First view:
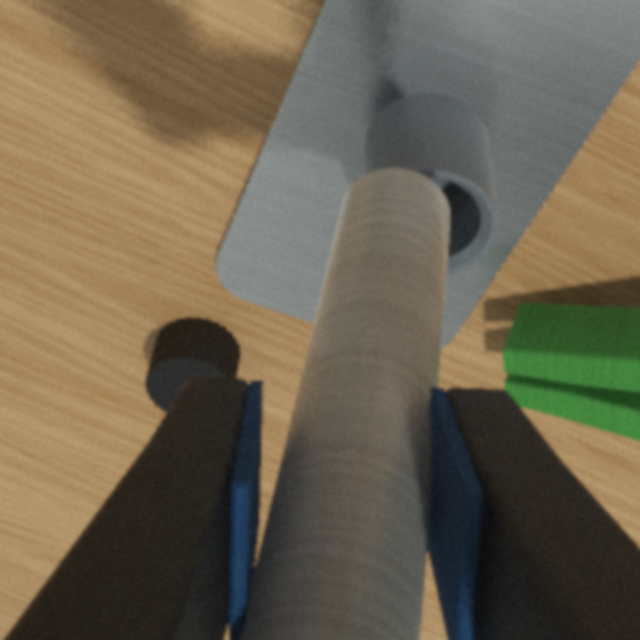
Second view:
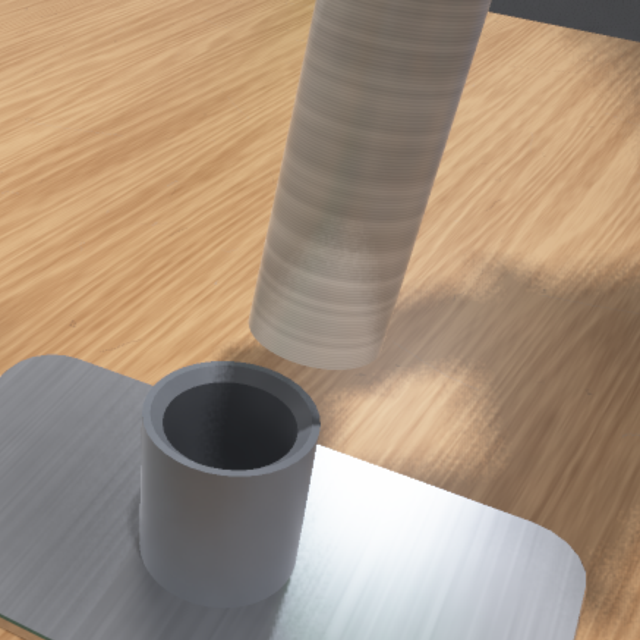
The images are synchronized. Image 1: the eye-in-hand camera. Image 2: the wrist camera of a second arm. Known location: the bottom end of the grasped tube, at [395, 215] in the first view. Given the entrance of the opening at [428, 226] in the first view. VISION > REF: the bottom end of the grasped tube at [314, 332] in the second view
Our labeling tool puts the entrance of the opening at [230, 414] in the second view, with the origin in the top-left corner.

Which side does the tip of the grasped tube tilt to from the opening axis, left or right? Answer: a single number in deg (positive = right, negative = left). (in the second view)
-5

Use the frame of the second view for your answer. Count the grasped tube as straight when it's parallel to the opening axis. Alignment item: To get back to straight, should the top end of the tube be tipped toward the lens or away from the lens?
The top end should be tipped 5° toward the lens.

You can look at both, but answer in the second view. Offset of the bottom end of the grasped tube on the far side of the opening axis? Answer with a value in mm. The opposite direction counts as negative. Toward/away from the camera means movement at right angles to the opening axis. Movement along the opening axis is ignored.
8
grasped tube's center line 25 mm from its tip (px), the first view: [383, 290]
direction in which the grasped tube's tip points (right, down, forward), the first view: [0.21, -0.53, 0.82]
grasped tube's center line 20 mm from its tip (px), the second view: [346, 212]
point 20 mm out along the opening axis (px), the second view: [241, 308]
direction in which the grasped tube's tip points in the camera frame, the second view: [-0.11, 0.81, 0.57]
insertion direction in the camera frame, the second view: [-0.01, 0.78, 0.63]
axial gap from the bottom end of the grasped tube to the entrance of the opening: 12 mm
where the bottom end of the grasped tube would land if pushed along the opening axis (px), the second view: [304, 393]
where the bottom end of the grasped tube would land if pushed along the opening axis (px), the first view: [395, 179]
